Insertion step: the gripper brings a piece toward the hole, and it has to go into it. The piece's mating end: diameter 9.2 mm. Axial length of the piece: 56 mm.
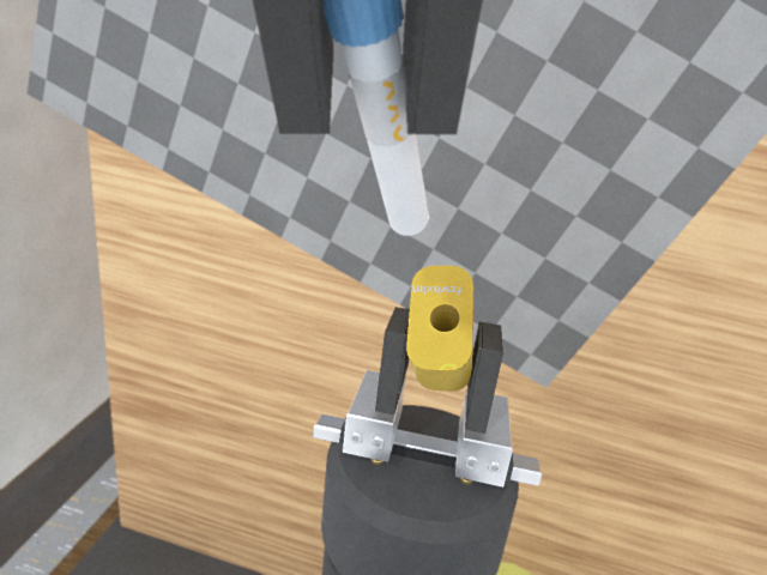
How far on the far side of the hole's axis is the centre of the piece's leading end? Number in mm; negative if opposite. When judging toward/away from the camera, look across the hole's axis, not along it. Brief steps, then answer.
Leading end at [409, 221], hole at [444, 318]
Gap along the axis ≈ 58.9 mm
Pushed straight in, it lands at [429, 316]
Its miss has a component of 4.5 px to the far side
Scale that way ≈ 2.76 px/mm
Offset = 4.5 / 2.76 = 1.6 mm
Final answer: 1.6
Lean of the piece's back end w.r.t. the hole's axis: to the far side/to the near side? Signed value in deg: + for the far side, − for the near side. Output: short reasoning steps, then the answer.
If it were straight, the piece would be seen about 33° from end-on
It's seen about 39° from end-on
Its back end leans 39 - 33 = 6° to the far side, so its leading end points to the near side
Final answer: 6
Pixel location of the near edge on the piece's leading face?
[411, 235]
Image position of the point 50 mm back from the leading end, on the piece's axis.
[364, 13]
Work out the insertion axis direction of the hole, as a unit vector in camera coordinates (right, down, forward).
[0.16, 0.43, 0.89]
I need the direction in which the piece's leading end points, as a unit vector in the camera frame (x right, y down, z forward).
[0.18, 0.51, 0.84]
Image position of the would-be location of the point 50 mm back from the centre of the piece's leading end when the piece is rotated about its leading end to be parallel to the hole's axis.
[369, 34]
